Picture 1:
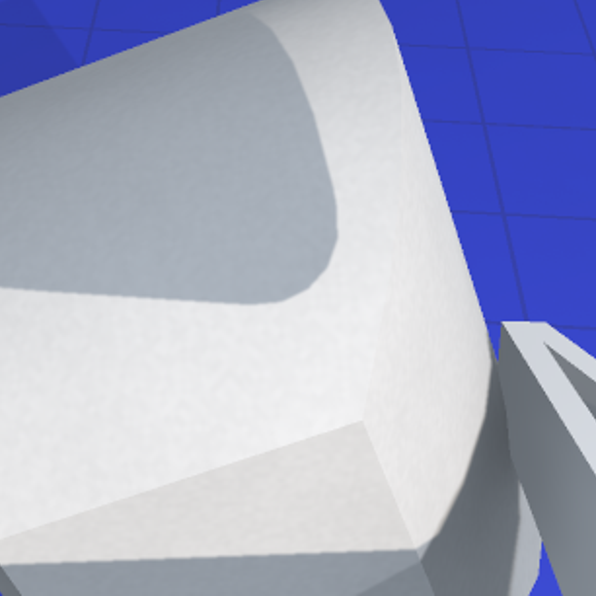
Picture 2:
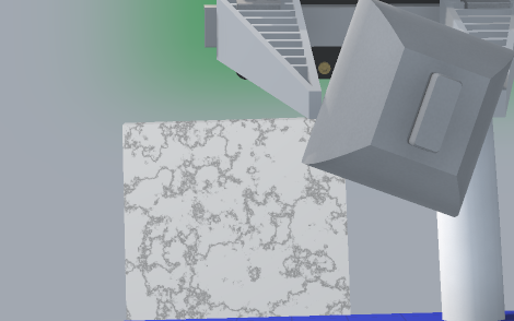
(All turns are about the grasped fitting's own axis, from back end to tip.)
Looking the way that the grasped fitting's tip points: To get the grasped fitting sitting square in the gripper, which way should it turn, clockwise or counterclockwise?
Clockwise

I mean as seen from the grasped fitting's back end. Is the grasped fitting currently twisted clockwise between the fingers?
No

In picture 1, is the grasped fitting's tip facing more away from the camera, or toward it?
Away
